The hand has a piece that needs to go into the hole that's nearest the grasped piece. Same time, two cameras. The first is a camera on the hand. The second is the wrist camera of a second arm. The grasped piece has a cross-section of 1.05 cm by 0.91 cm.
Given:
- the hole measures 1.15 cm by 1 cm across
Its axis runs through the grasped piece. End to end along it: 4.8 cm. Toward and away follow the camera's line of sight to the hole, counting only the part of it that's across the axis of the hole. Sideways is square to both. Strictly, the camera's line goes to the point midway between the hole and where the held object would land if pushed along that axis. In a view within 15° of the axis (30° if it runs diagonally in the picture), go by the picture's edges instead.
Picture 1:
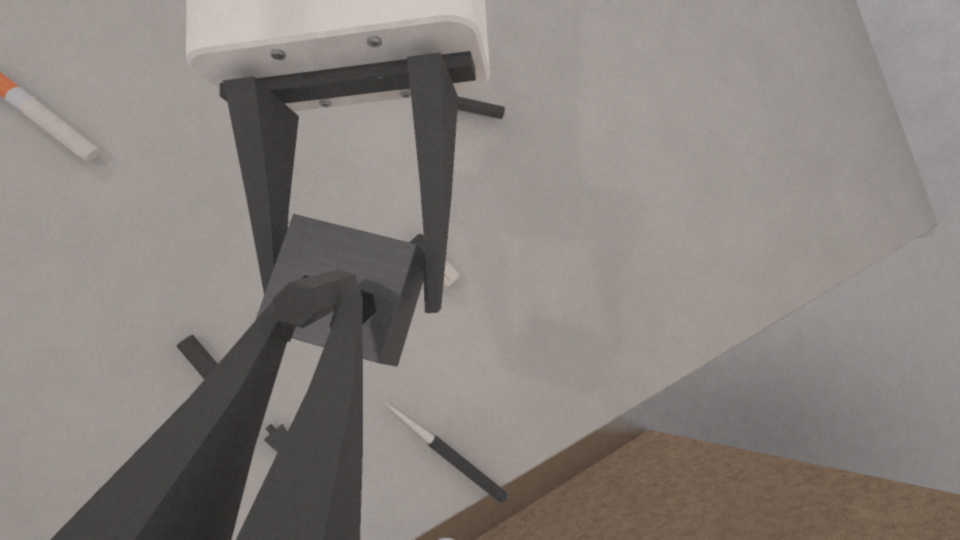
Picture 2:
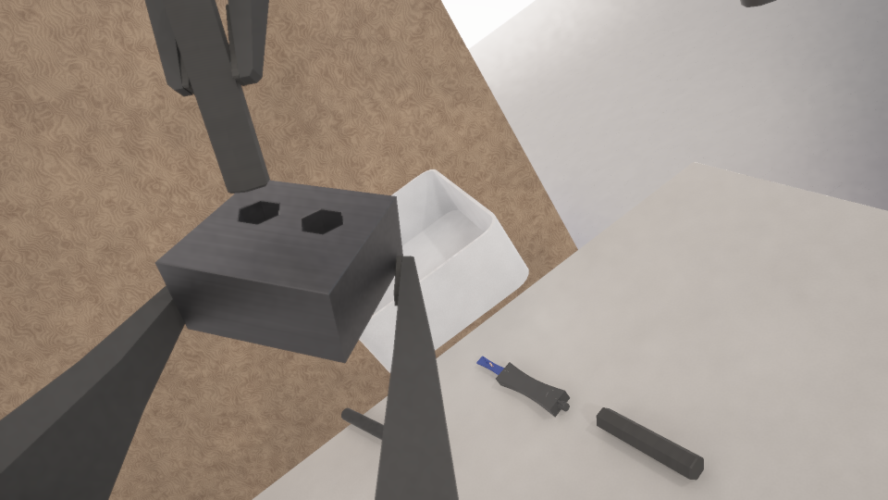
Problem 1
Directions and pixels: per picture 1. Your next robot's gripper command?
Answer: Swing the piece's tail end 10° toward the top of the picture and 14° away from the viewer, pivoting on its tip. Shift the piece 3 mm toward the bottom of the picture and 4 mm toward the viewer. Then slide it straight in.
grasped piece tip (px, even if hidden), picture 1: [343, 286]
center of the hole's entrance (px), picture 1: [359, 306]
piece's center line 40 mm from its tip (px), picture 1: [305, 301]
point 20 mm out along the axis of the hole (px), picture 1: [336, 295]
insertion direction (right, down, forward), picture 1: [0.11, 0.22, 0.97]
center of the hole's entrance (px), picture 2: [259, 211]
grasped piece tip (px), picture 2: [250, 187]
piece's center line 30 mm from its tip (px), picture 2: [207, 54]
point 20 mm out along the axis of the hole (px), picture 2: [236, 139]
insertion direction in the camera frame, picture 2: [0.04, 0.79, 0.61]
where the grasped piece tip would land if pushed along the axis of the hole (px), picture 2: [260, 221]
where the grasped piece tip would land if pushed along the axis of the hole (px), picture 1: [354, 292]

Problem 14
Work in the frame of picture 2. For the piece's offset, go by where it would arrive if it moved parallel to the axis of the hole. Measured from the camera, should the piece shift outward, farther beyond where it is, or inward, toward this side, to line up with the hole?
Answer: Outward
